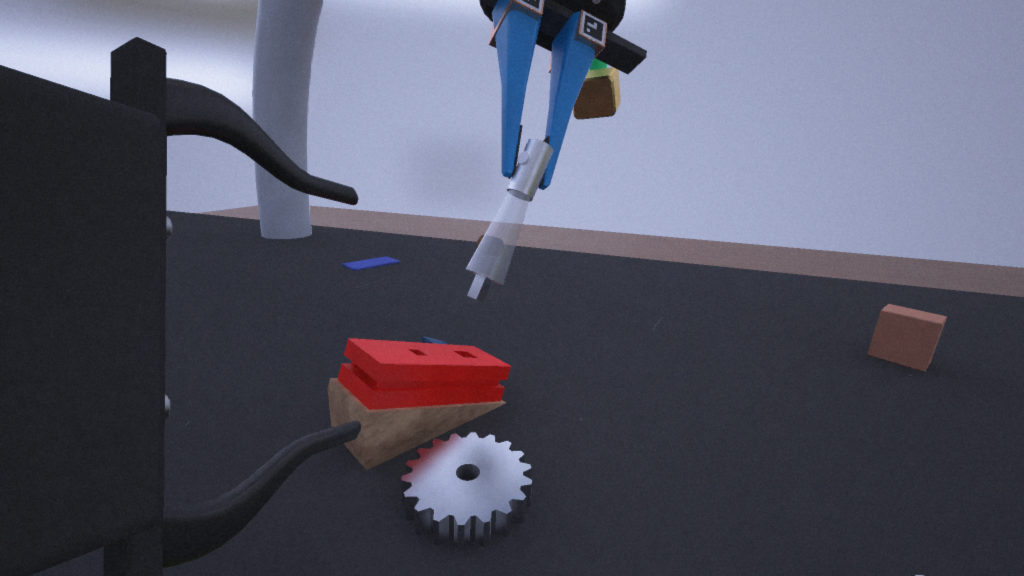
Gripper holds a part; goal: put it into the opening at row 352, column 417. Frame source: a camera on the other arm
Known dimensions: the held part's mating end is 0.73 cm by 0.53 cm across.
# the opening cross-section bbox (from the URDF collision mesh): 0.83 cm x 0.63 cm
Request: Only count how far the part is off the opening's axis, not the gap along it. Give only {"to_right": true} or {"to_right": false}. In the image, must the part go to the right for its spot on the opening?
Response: {"to_right": false}
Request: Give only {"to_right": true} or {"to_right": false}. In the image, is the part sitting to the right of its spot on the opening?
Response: {"to_right": true}
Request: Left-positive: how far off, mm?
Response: -19.8 mm
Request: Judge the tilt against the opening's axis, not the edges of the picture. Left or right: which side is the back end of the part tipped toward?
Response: Right
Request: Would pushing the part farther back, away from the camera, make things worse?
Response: Yes
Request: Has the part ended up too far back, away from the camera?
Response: Yes
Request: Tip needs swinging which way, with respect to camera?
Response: Away from the camera.
